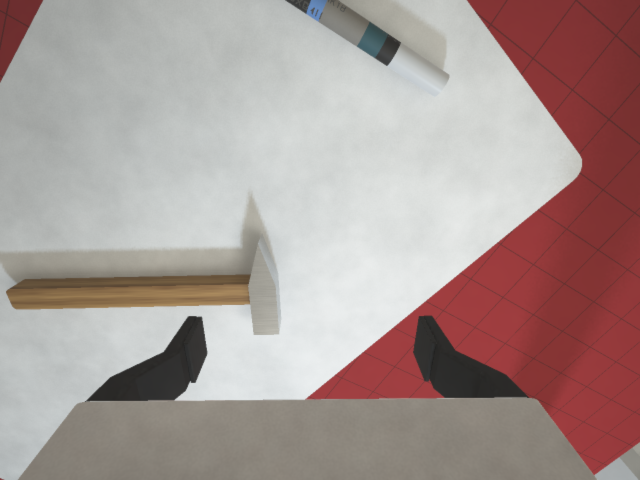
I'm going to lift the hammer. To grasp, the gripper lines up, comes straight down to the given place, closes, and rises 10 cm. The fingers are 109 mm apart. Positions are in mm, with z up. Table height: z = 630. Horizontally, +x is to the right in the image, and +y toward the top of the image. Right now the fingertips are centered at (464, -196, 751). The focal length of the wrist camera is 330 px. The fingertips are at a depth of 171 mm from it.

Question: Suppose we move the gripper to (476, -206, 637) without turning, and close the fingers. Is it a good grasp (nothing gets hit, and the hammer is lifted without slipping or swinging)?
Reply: No.
